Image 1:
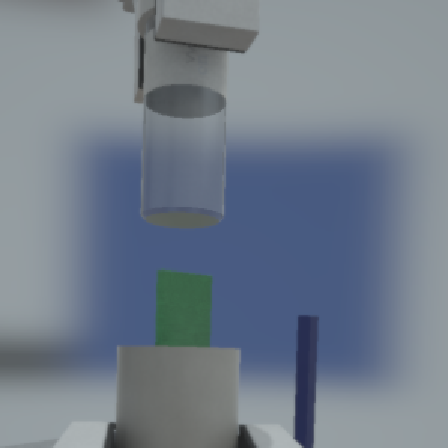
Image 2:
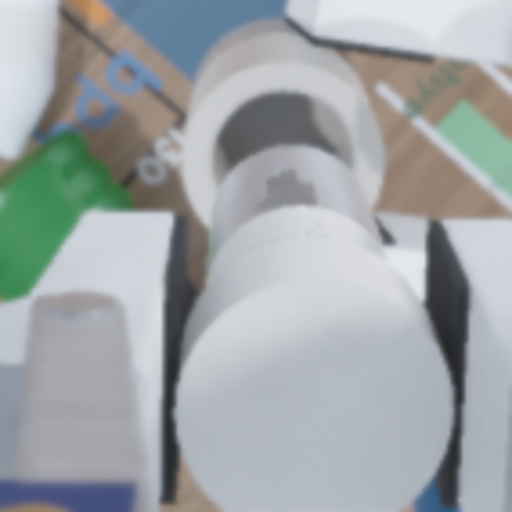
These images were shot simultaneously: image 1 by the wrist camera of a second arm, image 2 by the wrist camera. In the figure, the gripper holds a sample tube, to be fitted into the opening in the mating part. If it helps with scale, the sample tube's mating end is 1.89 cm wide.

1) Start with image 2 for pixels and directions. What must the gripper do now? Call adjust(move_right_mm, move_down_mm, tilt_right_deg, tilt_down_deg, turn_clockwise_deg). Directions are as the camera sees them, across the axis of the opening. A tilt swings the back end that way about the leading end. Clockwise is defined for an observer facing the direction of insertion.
adjust(-0.1, 0.0, 0, 0, 0)
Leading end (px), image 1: [182, 220]
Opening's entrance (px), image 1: [178, 347]
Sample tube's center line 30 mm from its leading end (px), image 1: [185, 89]
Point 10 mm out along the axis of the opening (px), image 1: [179, 304]
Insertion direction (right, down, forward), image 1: [-0.02, 1.00, -0.01]
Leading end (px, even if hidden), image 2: [291, 221]
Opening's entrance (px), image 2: [283, 161]
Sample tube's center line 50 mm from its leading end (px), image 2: [311, 387]
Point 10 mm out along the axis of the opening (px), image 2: [285, 180]
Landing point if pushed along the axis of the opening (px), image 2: [284, 161]
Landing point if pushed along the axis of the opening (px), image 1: [179, 347]
